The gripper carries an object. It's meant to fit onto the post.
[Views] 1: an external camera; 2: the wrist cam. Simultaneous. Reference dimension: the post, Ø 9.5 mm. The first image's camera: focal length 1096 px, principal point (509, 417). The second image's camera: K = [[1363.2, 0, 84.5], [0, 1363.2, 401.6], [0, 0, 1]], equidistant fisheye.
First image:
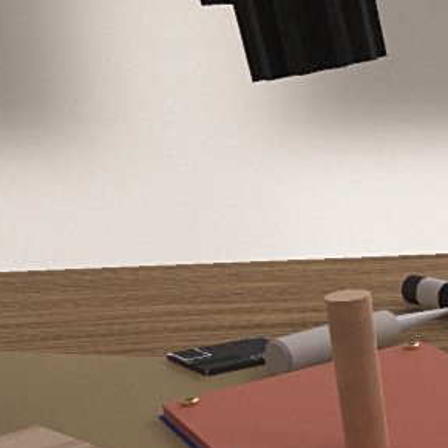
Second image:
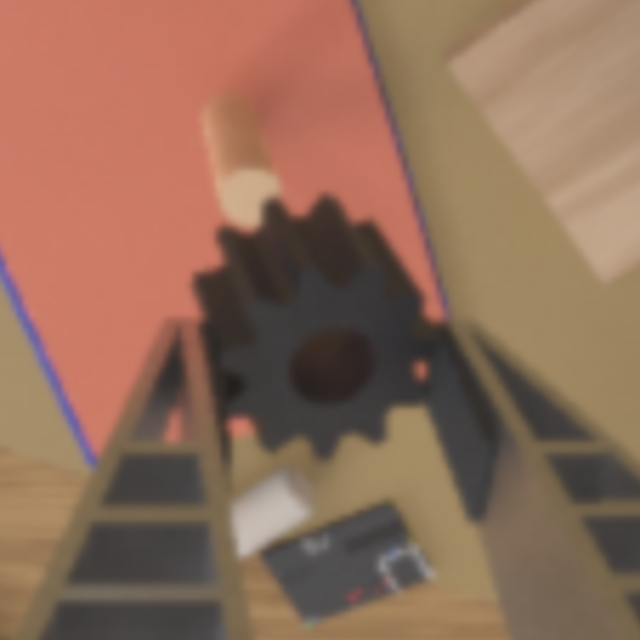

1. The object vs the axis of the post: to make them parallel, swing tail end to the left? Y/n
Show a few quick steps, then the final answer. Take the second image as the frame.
Leading end at (293, 287)
10 mm back along its center line: (314, 328)
If it were straight, that would be at (305, 328)
The difference has a component of 8.4 px to the right
At about 8.72 px/mm, that's 8.4 / 8.72 = 1.0 mm
Its tail end leans asin(1.0 / 10) = 6° that way, so its leading end points to the left
=> yes
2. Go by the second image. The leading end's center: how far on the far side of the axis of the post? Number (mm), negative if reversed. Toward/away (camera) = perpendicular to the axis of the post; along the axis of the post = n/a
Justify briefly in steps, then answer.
The second image: leading end at (293, 287), post at (250, 197)
The first image: leading end at (320, 68), post at (347, 295)
Let g be the gap along the axis, d the offset away from the second image's camera, and s the offset to the right in the second image
s ≈ 2.3 mm
In the second image it looks 11.8 mm out along the axis: 0.42 g + 0.91 d - 0.01 s = 11.8
In the first image it looks 42.0 mm out along the axis: 0.97 g + 0.23 d - 0.08 s = 42.0
Solving: g = 45.4 mm, d = -7.9 mm
=> -7.9
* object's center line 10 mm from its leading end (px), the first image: (307, 12)
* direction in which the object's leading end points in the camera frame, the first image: [0.17, 0.91, 0.37]
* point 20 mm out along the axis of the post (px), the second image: (266, 254)
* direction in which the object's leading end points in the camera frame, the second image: [-0.10, -0.54, 0.84]
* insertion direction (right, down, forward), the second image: [0.00, -0.53, 0.85]
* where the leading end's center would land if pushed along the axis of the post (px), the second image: (252, 148)
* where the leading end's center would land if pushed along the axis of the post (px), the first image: (350, 304)
